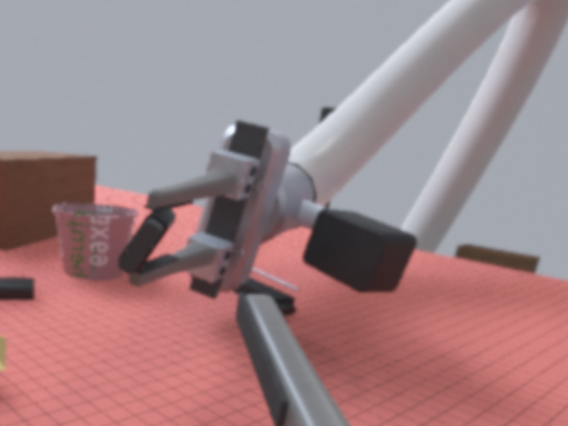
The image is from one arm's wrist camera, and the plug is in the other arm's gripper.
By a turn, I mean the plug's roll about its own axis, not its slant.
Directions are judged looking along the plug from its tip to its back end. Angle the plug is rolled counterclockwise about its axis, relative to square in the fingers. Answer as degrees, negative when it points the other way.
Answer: -21
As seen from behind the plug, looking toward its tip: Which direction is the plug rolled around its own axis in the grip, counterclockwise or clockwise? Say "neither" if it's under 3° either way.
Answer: counterclockwise
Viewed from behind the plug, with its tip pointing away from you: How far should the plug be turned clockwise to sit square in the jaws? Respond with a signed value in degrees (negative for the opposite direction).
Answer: 21
